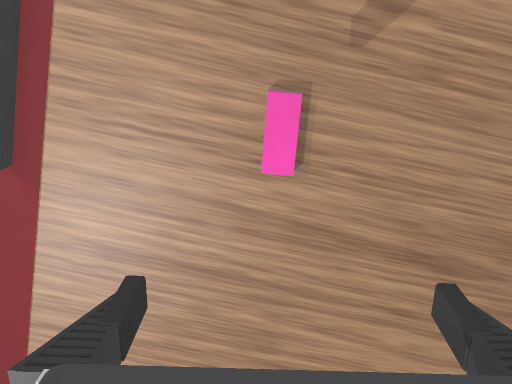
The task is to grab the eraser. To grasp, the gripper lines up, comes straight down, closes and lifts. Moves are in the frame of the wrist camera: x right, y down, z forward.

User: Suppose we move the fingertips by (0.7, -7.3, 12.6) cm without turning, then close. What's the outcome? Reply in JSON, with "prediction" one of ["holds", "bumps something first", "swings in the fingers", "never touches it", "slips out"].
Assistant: {"prediction": "never touches it"}

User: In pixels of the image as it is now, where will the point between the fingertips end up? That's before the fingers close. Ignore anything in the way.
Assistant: (285, 139)
